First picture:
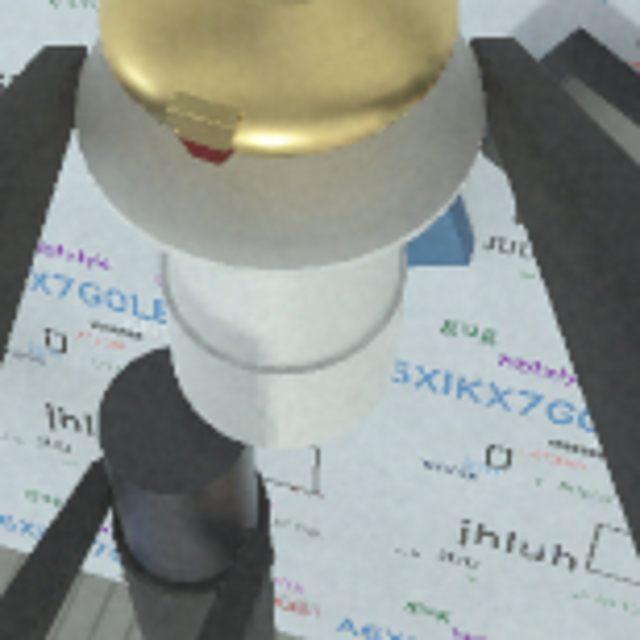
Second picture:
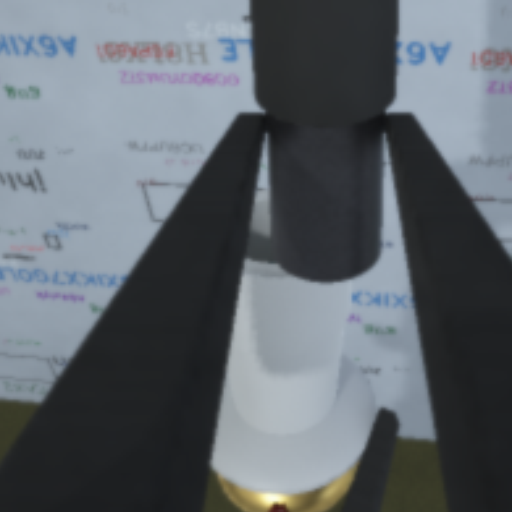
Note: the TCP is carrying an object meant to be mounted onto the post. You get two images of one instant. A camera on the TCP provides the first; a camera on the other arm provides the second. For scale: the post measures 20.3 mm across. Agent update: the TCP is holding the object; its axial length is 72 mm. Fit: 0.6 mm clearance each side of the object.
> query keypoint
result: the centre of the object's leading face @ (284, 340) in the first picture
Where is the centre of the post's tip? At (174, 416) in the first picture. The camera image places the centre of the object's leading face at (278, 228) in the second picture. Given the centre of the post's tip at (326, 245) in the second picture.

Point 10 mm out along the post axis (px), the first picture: (169, 380)
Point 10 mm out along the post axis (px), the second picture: (327, 288)
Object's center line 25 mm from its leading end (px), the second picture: (282, 323)
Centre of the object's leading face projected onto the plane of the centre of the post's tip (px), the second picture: (277, 204)
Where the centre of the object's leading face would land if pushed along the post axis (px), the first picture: (285, 362)

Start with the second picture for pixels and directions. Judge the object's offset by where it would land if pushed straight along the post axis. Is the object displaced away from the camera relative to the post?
Yes

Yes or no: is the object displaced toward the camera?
No

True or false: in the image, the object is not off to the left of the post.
False

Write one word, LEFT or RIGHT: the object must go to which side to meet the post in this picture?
RIGHT
